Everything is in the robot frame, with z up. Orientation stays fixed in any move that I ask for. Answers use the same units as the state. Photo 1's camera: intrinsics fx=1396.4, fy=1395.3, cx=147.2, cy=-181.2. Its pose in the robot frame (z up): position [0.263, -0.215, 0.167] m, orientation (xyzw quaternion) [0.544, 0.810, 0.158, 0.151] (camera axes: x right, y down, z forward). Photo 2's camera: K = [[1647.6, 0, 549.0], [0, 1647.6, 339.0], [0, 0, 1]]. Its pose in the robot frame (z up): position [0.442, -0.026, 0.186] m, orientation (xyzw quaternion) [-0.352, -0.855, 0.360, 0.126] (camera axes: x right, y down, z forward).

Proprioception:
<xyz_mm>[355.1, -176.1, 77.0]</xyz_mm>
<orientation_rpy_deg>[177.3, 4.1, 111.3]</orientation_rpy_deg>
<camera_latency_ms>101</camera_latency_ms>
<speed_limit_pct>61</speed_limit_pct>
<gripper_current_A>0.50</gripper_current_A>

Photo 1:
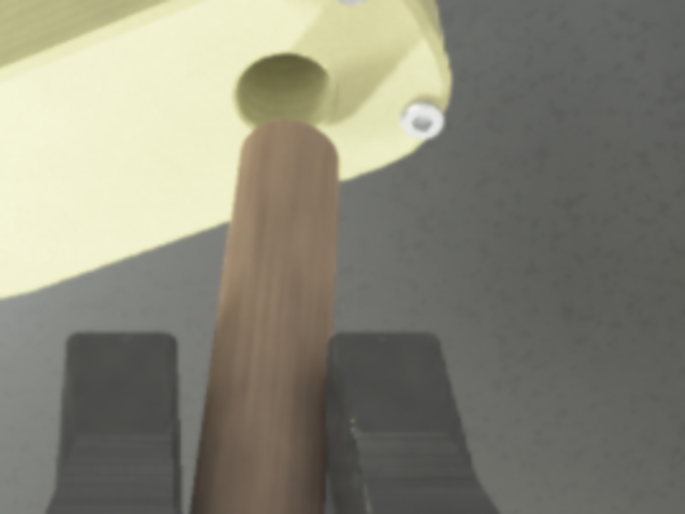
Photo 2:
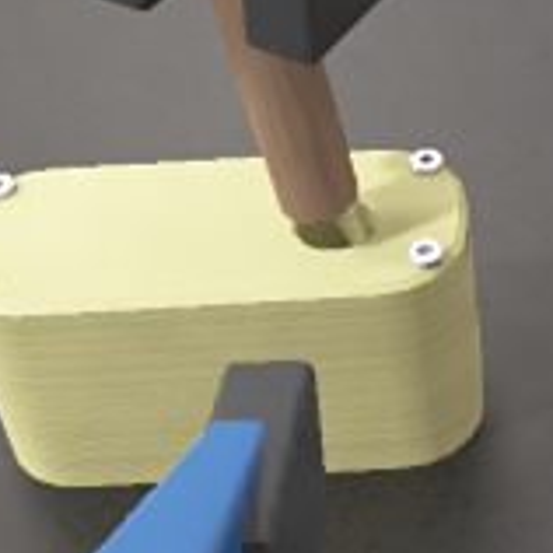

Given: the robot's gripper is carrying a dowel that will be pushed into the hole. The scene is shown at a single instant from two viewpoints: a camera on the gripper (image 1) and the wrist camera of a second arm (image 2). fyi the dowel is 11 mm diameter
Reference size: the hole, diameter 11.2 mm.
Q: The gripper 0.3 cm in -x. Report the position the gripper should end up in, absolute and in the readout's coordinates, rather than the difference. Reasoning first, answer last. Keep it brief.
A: Now at [355.1, -176.1, 77.0]
Move by [-3.0, 0.0, 0.0]
x: 355.1 - 3.0 = 352.1
y: -176.1 + 0.0 = -176.1
z: 77.0 + 0.0 = 77.0
So: [352.1, -176.1, 77.0]
